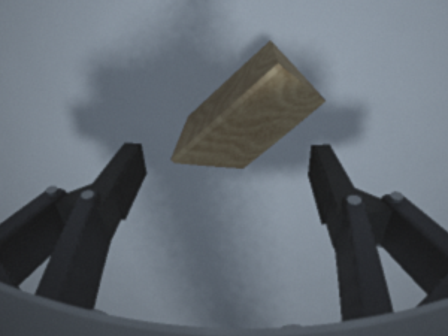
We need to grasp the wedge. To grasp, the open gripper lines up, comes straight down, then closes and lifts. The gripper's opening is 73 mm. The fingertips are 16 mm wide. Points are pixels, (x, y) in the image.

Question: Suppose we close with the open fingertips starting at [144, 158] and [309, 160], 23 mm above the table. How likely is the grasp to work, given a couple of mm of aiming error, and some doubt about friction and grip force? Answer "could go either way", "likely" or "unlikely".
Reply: unlikely
